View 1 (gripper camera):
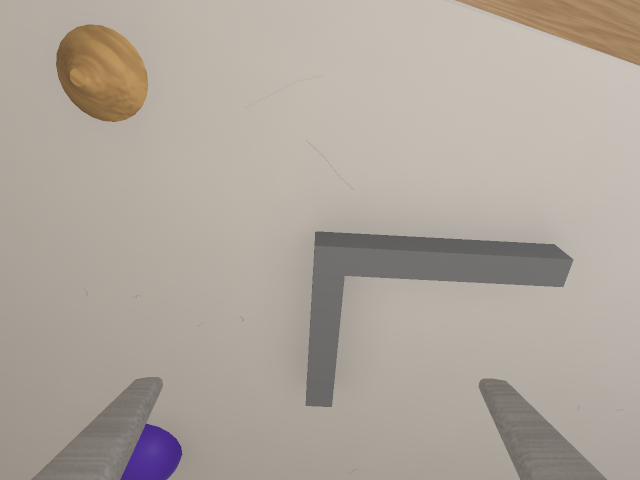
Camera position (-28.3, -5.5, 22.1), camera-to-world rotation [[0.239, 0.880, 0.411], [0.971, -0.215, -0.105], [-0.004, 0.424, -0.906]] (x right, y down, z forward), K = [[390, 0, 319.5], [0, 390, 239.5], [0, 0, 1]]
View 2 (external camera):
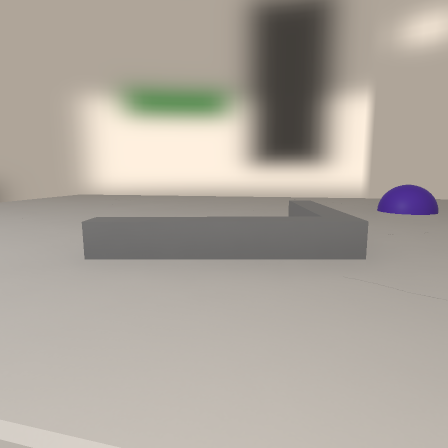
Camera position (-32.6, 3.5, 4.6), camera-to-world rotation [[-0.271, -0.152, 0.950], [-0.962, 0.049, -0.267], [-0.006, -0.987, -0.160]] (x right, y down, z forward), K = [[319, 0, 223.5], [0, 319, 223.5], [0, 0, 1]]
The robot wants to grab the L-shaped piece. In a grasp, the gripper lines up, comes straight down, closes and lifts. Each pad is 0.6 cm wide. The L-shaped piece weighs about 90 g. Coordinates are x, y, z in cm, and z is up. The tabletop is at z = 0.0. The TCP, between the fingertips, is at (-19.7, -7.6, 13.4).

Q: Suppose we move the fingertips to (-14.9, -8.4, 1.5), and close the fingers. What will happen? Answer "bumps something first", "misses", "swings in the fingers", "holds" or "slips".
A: holds
